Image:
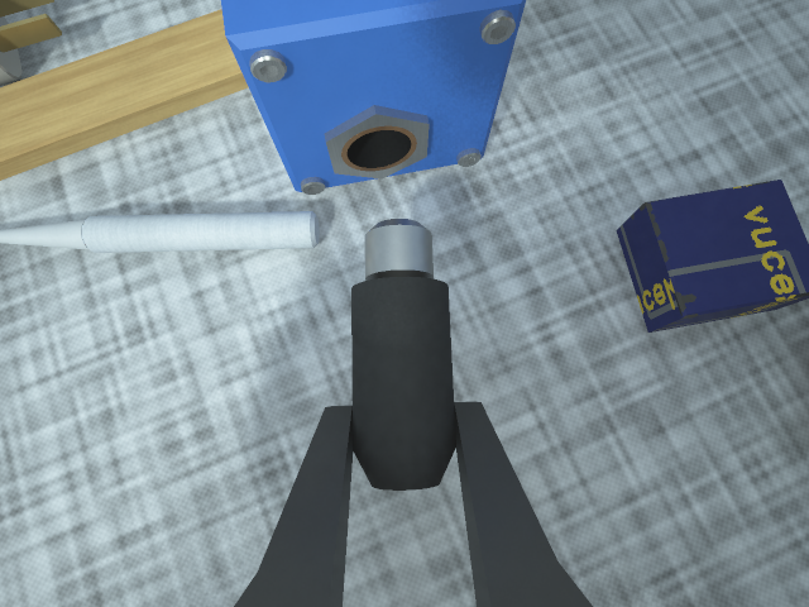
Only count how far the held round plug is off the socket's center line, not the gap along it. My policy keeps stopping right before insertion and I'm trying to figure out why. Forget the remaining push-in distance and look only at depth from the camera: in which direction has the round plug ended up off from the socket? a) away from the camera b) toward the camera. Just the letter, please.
b
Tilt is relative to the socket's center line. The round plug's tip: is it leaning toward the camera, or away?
toward
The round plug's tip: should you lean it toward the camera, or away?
away
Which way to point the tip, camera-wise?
Away from the camera.
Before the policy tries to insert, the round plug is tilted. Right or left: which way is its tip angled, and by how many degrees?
Right, 10 degrees
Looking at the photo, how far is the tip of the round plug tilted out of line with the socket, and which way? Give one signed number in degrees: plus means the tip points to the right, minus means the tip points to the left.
10°
